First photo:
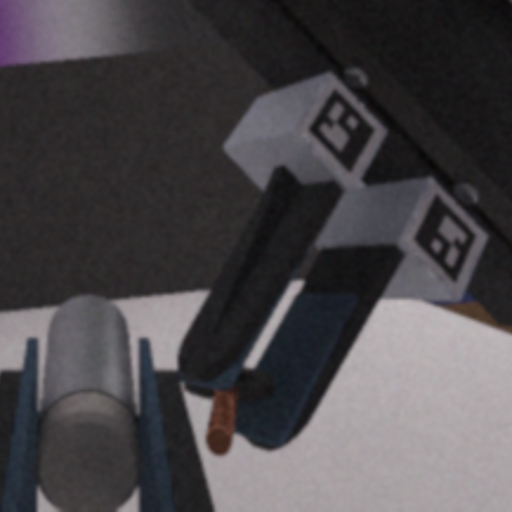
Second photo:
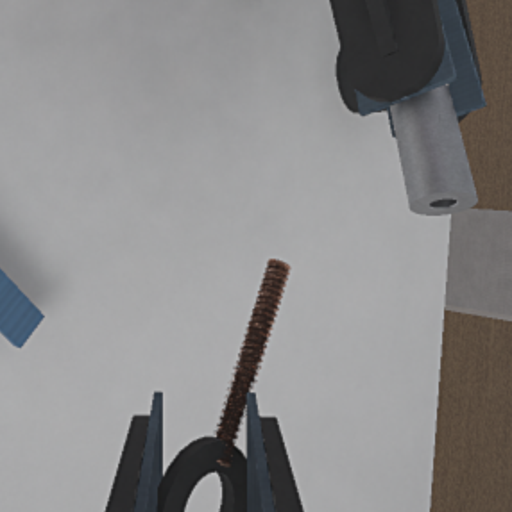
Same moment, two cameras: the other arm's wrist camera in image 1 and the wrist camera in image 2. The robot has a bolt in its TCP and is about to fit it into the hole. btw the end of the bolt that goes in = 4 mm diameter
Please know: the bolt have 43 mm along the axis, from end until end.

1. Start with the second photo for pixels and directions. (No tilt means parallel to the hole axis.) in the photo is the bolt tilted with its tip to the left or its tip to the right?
right

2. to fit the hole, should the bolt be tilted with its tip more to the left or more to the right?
left

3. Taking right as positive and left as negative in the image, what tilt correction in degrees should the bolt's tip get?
-21°

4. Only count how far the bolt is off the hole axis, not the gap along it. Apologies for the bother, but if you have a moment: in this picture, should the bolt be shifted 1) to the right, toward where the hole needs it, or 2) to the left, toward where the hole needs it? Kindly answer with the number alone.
1

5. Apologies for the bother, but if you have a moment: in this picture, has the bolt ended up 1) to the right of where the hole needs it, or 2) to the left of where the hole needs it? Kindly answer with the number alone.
2
